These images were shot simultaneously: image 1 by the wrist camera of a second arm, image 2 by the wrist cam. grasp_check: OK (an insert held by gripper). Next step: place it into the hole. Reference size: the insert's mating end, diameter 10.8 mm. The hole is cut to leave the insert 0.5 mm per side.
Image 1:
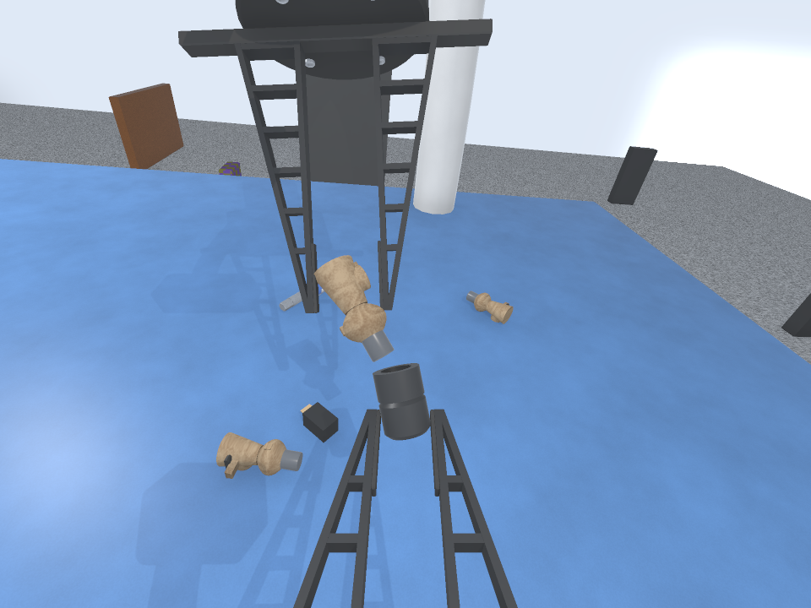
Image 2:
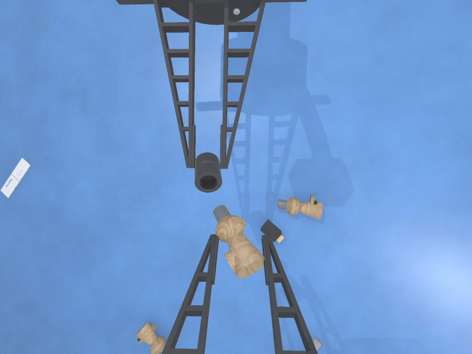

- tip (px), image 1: [383, 356]
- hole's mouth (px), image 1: [395, 368]
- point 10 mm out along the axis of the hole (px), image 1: [390, 342]
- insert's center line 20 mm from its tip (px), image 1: [361, 316]
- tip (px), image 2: [219, 210]
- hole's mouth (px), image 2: [208, 182]
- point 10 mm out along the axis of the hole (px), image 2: [209, 193]
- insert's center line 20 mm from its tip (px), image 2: [232, 232]
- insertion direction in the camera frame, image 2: [-0.14, -0.62, 0.77]
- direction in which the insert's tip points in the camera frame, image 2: [-0.46, -0.65, 0.61]
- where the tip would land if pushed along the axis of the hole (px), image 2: [219, 207]
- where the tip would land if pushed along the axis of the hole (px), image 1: [385, 362]
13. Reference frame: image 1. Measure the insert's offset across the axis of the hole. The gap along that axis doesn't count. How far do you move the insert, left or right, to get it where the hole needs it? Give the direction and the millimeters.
4 mm right
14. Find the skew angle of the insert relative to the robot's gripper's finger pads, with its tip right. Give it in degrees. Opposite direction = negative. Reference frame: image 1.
28.4
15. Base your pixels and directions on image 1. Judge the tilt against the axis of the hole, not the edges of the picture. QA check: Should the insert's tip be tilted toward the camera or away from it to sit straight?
The tip should be tilted 9.2° away from the camera.
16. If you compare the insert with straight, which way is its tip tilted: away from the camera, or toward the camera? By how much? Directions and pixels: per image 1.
Toward the camera, 9.2 degrees
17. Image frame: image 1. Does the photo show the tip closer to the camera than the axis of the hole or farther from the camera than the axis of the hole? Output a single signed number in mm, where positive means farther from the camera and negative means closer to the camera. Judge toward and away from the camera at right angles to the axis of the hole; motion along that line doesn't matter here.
24
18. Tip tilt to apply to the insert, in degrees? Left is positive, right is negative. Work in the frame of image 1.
+18.8°
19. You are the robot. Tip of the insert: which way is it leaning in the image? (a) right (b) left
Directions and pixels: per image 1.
a
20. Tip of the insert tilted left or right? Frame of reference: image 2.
Left
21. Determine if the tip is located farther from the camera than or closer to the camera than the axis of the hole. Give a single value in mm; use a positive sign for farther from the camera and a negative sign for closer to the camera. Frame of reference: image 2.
24
